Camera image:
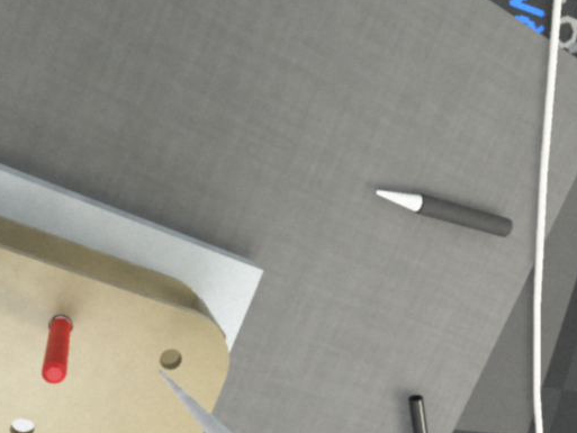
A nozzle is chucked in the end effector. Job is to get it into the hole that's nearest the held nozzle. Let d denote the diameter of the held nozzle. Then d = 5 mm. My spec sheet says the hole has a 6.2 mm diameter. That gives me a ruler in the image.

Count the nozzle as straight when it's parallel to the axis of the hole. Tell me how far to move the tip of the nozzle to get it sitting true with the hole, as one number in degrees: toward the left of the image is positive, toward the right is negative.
-14.7°
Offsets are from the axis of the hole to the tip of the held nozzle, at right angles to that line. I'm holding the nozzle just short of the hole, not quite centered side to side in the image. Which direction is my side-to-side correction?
Rightward.
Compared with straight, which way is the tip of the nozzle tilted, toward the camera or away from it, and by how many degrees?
Toward the camera, 11.7°
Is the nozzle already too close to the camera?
Yes
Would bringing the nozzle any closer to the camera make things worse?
Yes
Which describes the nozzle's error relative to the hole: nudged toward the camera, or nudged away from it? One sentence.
It's nudged toward the camera.
